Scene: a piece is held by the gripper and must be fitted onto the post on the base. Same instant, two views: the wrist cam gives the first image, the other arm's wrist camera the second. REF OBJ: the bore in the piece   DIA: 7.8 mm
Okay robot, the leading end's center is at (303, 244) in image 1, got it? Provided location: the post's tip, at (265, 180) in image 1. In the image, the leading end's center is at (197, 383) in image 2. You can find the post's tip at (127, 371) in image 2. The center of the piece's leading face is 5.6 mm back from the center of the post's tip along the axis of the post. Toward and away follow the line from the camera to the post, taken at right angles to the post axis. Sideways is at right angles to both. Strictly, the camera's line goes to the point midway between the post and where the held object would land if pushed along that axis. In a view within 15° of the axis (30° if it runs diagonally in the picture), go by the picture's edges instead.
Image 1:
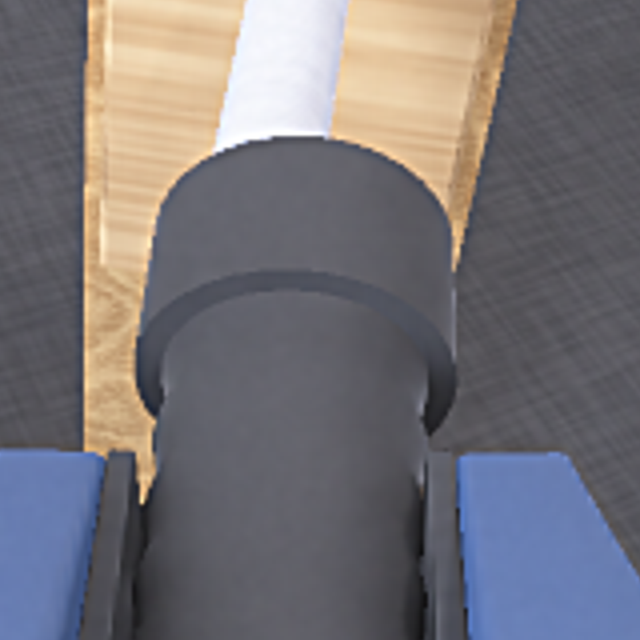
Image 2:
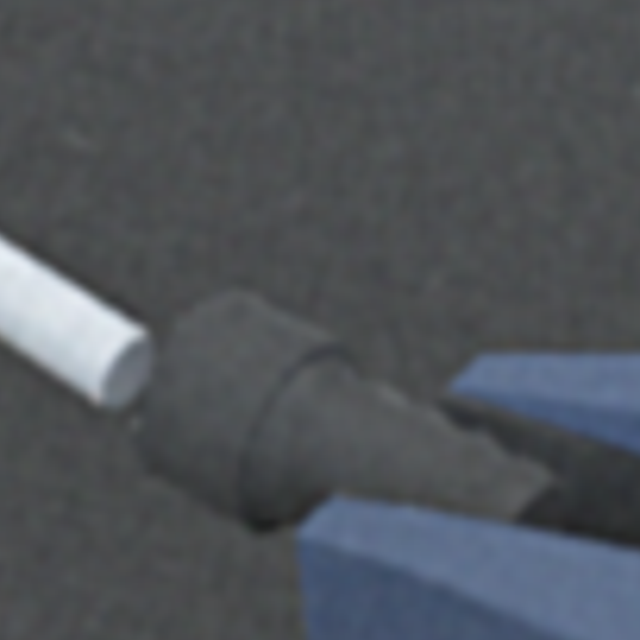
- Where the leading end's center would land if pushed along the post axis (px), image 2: (150, 353)
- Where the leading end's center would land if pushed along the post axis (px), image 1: (313, 181)
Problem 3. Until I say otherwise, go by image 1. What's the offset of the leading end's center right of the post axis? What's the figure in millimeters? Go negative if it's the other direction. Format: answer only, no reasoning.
3
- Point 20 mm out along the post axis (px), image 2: (299, 483)
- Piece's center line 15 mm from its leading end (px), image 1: (291, 435)
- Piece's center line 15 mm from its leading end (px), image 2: (334, 458)
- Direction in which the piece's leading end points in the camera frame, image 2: [-0.73, -0.33, 0.59]
